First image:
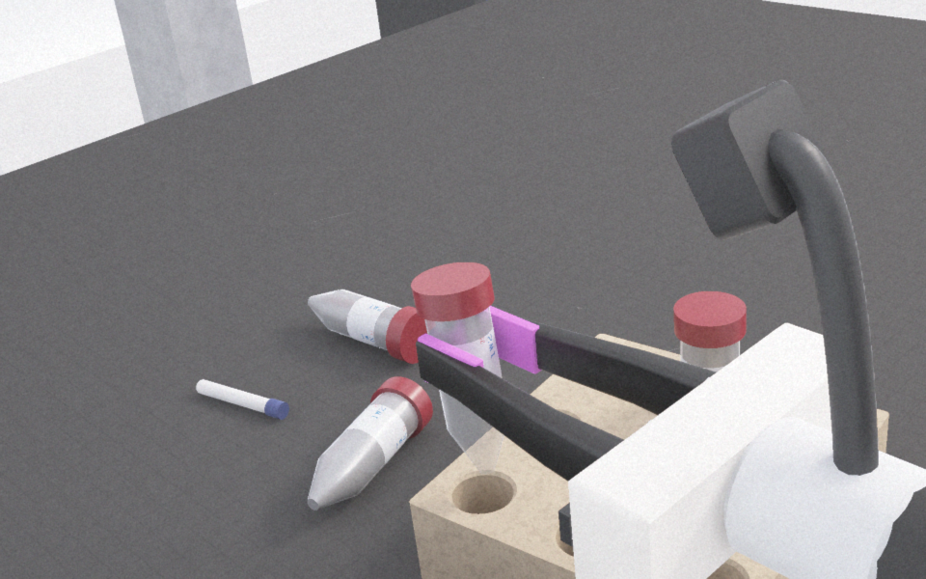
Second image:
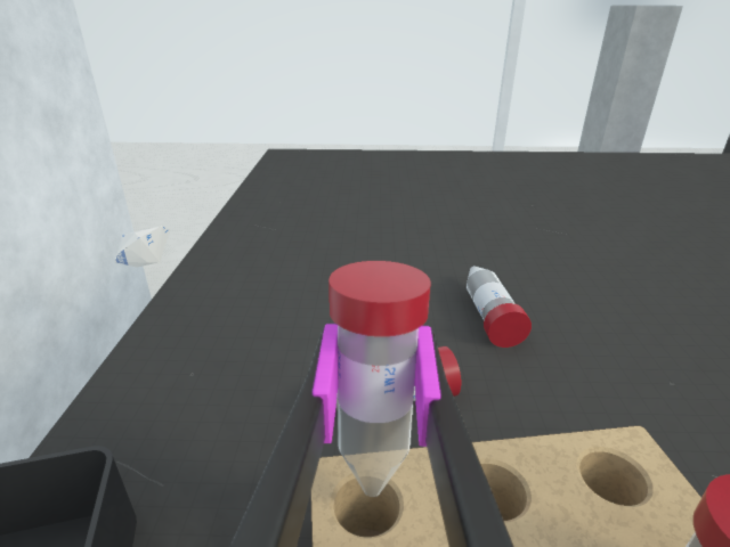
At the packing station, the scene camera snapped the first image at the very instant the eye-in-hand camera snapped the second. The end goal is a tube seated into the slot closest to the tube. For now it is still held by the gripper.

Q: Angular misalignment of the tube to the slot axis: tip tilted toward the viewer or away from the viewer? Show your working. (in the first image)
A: If it were straight, the tube would be seen about 53° from end-on
It's seen about 58° from end-on
Its top leans 58 - 53 = 5° away from the viewer, so its tip points toward the viewer
Answer: toward

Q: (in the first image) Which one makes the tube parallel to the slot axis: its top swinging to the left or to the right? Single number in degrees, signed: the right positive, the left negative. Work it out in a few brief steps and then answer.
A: Tip at [487, 470]
50 mm back along its center line: [468, 374]
If it were straight, that would be at [476, 378]
The difference has a component of 7.0 px to the left
At about 2.27 px/mm, that's 7.0 / 2.27 = 3.1 mm
Its top leans asin(3.1 / 50) = 4° that way, so its tip points to the right
Answer: 4

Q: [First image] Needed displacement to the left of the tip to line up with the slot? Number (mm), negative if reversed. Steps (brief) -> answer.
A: Tip at [487, 470], slot at [482, 491]
Gap along the axis ≈ 12.3 mm
Pushed straight in, it lands at [489, 491]
Its miss has a component of 7.3 px to the right
Scale that way ≈ 2.15 px/mm
Offset = 7.3 / 2.15 = 3.4 mm
Answer: 3.4
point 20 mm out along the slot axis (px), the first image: [478, 456]
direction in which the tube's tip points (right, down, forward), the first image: [0.17, 0.91, 0.39]
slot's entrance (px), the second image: [366, 502]
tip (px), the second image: [372, 489]
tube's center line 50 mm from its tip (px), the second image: [375, 392]
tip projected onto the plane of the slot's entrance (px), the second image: [371, 508]

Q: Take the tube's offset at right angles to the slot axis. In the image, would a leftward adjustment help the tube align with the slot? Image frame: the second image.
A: Yes

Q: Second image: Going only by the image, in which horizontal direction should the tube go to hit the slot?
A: Leftward

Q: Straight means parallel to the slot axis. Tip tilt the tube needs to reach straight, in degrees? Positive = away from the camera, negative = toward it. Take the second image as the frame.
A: +6°

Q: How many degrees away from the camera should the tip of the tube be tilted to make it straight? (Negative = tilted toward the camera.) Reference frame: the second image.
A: 6°
